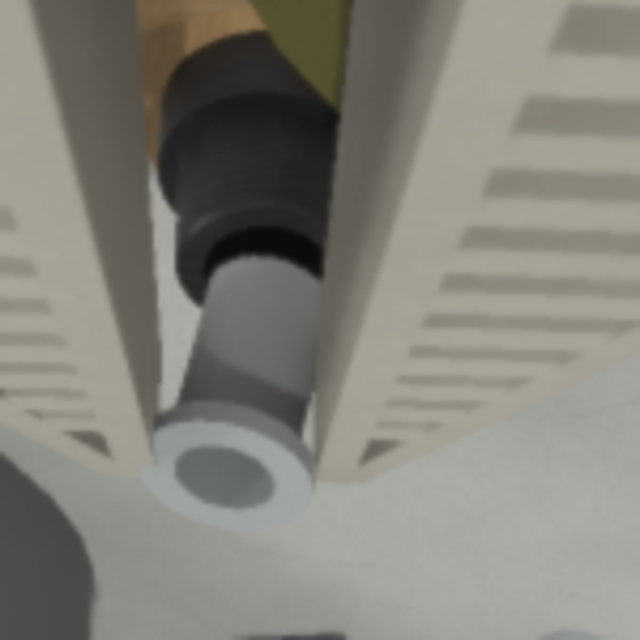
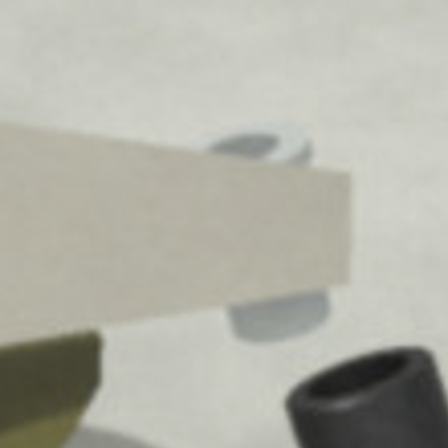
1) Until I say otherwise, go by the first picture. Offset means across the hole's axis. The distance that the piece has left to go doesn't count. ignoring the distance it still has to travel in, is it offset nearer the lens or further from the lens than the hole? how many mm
nearer the lens, 6 mm
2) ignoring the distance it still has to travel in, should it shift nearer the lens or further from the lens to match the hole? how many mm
further from the lens, 6 mm
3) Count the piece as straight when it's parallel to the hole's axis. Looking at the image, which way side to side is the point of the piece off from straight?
Right
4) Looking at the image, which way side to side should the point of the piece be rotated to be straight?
Left
